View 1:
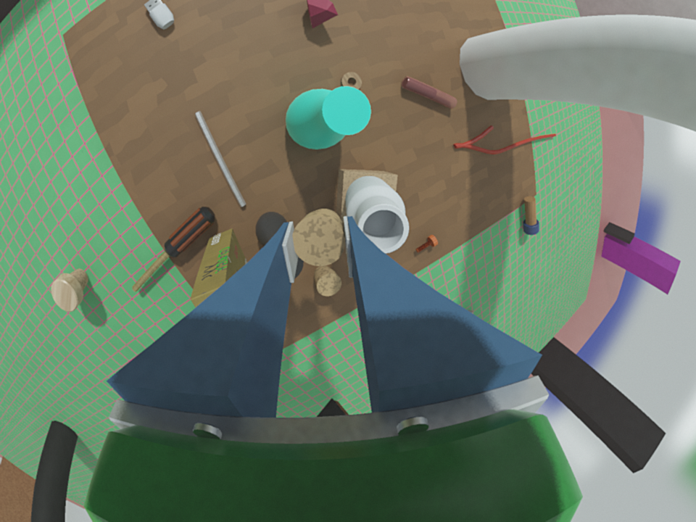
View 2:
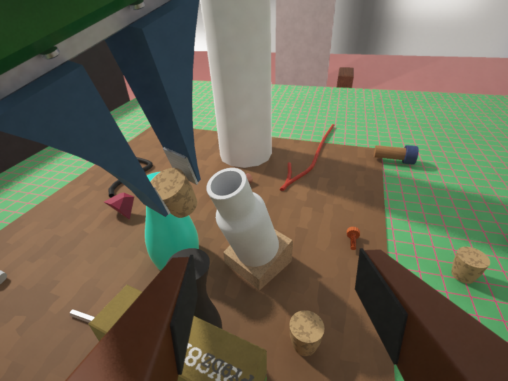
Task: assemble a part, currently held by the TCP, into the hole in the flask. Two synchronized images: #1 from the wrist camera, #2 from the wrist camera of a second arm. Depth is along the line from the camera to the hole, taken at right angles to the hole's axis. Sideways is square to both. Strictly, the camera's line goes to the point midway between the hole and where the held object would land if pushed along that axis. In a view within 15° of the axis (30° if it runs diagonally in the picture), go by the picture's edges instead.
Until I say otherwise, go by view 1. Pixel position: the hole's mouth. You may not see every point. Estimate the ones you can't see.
(383, 229)
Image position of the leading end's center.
(324, 225)
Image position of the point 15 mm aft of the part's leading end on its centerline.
(320, 235)
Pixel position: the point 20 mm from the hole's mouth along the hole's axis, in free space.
(389, 243)
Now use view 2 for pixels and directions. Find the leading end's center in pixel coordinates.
(184, 205)
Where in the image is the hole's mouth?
(226, 182)
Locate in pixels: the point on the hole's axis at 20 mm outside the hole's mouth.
(215, 161)
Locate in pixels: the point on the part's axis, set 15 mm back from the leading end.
(172, 191)
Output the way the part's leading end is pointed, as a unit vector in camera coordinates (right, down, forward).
[0.27, 0.59, 0.76]
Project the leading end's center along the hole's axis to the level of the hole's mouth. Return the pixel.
(189, 213)
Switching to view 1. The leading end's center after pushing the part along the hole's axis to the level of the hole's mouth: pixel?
(325, 221)
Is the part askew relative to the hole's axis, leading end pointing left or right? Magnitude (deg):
3° right
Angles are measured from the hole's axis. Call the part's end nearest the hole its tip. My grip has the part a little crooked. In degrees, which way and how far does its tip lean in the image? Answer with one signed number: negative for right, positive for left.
-3°
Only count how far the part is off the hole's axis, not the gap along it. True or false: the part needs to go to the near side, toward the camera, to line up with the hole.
False
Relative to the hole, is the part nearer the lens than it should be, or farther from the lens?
Nearer
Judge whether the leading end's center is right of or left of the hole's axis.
Left
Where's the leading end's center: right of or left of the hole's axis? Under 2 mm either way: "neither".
Left
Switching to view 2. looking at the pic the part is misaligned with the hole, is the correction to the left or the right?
to the right
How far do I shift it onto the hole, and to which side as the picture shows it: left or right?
29.4 mm to the right
